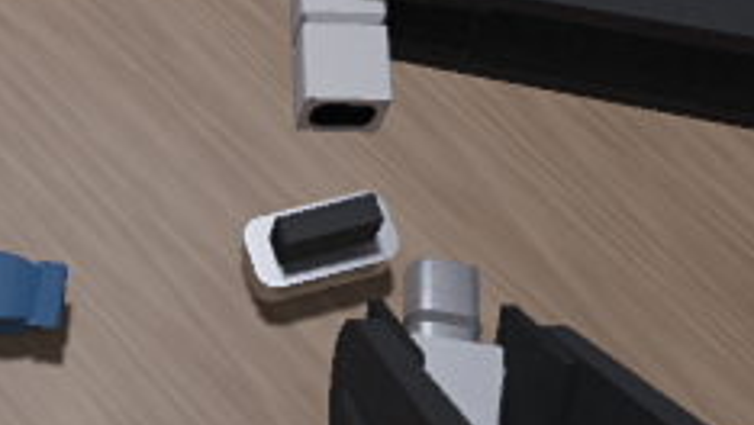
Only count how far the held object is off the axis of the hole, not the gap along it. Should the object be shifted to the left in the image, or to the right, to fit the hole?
It should be shifted to the left.
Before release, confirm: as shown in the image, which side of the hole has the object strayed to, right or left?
Right
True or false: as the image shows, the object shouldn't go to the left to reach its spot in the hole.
False
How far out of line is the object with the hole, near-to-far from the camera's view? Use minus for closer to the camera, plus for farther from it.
-4 mm
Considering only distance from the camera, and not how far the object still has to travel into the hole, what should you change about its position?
Move it farther from the camera
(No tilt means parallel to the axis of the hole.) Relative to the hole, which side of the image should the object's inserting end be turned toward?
Left
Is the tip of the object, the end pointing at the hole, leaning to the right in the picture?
Yes
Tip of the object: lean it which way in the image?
Left
